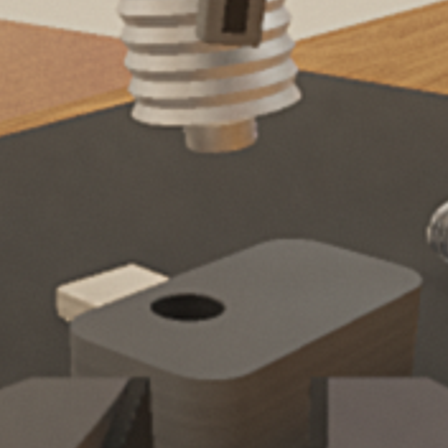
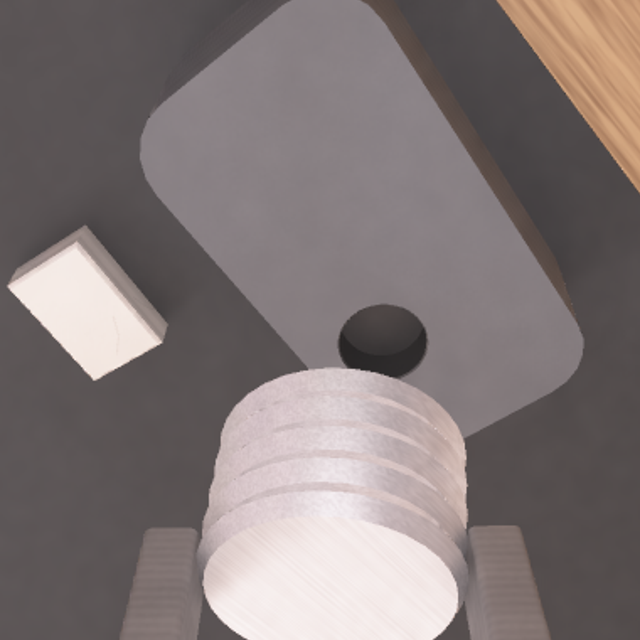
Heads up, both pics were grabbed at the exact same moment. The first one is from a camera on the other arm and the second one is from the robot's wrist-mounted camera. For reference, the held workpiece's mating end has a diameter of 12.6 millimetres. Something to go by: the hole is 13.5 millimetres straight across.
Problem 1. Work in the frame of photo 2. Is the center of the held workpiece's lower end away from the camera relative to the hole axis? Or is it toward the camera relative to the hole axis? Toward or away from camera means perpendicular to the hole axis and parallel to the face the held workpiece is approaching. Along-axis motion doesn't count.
Toward

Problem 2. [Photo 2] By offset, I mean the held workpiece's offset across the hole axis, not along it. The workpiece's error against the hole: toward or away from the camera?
Toward

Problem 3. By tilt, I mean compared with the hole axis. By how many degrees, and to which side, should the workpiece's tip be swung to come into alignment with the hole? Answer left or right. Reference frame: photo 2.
3 degrees, left

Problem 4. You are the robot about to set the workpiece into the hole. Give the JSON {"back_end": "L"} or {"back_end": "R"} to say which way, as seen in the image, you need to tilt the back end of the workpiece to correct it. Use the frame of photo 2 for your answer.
{"back_end": "R"}

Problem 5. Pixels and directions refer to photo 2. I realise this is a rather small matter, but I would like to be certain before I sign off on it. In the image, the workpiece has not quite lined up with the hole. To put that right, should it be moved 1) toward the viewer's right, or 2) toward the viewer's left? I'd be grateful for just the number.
1

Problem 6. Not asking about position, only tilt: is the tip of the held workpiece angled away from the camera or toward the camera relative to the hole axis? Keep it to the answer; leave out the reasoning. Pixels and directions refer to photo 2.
Toward

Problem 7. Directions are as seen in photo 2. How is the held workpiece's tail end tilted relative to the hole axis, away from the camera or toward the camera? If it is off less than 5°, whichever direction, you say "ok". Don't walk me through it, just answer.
Away
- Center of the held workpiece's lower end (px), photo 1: (222, 143)
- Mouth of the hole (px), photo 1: (188, 306)
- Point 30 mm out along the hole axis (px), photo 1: (190, 147)
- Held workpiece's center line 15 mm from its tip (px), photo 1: (210, 59)
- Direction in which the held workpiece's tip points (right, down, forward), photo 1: [0.10, 0.91, 0.40]
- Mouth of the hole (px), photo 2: (382, 344)
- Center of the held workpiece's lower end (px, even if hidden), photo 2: (346, 417)
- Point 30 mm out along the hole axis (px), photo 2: (387, 467)
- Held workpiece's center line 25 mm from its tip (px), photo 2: (331, 578)
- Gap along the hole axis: 29.0 mm
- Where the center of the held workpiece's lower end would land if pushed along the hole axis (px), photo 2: (347, 302)
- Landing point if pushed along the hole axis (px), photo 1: (218, 293)
